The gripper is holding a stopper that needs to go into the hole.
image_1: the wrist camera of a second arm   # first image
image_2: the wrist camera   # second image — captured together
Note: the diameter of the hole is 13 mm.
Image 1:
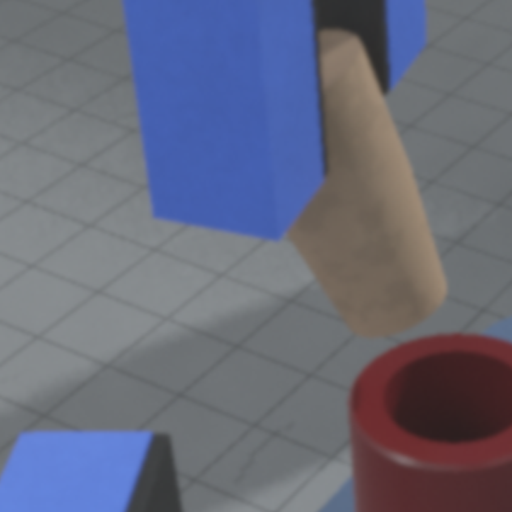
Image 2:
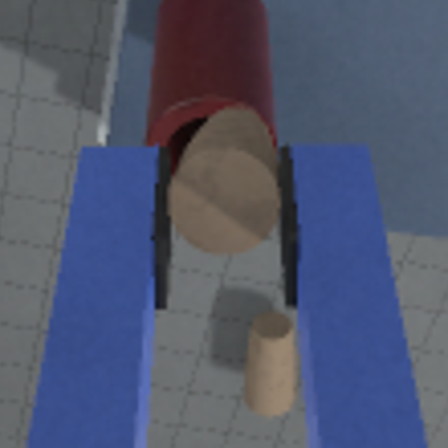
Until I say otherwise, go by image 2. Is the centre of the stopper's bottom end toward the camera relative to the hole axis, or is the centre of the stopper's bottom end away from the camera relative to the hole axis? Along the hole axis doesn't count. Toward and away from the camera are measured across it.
toward

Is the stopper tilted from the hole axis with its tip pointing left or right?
right

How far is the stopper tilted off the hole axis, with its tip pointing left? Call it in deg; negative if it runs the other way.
-4

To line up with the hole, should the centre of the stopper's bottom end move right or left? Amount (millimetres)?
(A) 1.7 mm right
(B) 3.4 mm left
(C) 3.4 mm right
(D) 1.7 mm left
B

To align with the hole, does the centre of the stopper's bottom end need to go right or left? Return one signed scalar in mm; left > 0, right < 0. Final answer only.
3.4

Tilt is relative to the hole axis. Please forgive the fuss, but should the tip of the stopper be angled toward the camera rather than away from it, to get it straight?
Yes

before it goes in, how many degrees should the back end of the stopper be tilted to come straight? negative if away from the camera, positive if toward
-19°
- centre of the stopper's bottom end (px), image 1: (396, 303)
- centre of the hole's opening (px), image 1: (456, 395)
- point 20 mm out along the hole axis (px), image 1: (452, 208)
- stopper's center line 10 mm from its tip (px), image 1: (354, 213)
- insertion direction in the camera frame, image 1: [-0.05, 0.80, 0.60]
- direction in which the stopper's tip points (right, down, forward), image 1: [0.29, 0.77, 0.56]
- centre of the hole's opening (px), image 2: (210, 154)
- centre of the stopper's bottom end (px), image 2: (235, 141)
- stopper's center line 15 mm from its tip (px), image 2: (228, 176)
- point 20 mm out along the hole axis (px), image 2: (209, 247)
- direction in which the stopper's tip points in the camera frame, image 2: [0.05, -0.23, 0.97]
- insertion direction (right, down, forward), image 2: [-0.02, -0.54, 0.84]
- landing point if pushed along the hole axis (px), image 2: (234, 115)
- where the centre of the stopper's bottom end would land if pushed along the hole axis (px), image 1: (399, 359)
